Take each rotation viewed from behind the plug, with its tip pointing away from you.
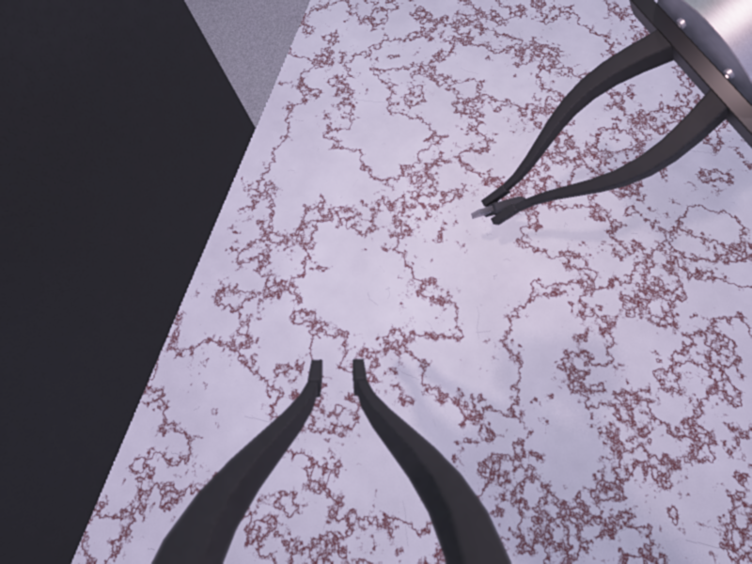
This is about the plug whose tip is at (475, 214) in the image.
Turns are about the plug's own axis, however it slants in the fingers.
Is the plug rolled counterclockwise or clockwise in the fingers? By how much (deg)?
17° counterclockwise
